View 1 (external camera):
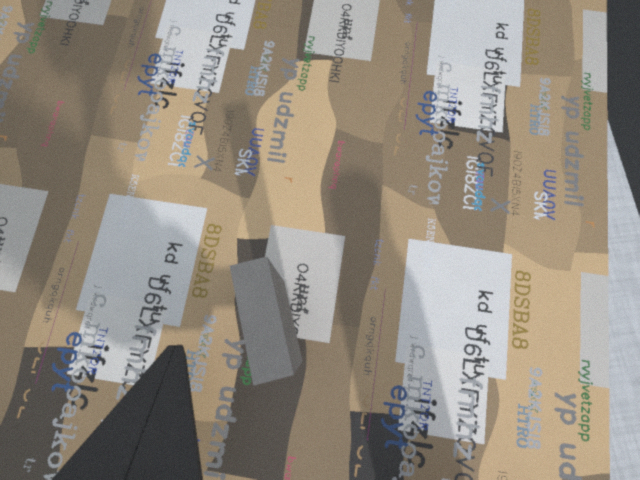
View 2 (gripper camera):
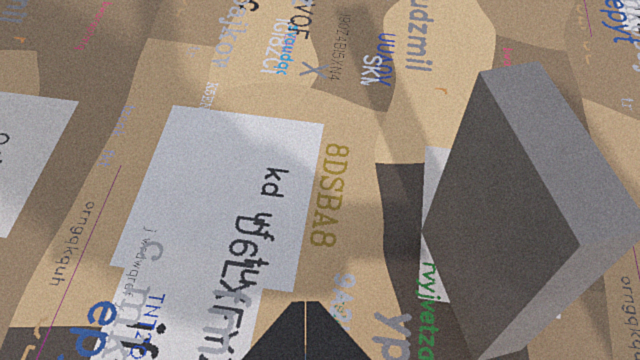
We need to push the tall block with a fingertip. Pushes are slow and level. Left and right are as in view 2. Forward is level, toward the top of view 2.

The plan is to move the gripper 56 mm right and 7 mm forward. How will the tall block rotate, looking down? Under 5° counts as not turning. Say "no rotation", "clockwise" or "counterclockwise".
counterclockwise

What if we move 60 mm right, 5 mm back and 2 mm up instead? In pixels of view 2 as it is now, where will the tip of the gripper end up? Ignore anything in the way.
(530, 329)

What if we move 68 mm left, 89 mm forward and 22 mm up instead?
(102, 26)

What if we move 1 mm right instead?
(309, 312)
